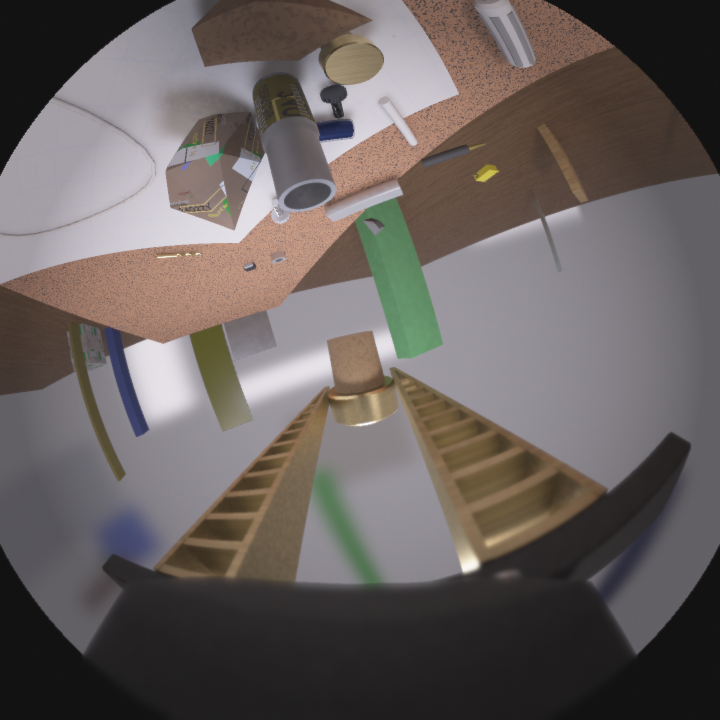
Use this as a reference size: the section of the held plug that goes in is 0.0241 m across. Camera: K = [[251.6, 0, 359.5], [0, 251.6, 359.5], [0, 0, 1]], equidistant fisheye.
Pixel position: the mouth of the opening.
(307, 196)
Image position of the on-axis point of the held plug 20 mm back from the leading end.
(358, 376)
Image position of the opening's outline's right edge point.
(331, 190)
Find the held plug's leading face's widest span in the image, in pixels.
47
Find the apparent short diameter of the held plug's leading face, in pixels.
3
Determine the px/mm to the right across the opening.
2.0
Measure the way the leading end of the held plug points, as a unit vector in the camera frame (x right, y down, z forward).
[-0.20, -0.97, -0.16]
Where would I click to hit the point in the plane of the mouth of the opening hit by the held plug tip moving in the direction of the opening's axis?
(308, 198)
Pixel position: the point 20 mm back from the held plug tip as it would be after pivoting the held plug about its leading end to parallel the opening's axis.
(361, 375)
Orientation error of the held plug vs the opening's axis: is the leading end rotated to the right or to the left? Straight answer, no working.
Right
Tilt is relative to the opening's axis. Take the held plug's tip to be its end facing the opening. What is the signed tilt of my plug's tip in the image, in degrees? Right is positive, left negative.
5°
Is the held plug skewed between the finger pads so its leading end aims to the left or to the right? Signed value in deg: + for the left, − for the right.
-5
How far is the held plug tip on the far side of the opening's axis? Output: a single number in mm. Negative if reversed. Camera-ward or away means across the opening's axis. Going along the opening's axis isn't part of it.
2
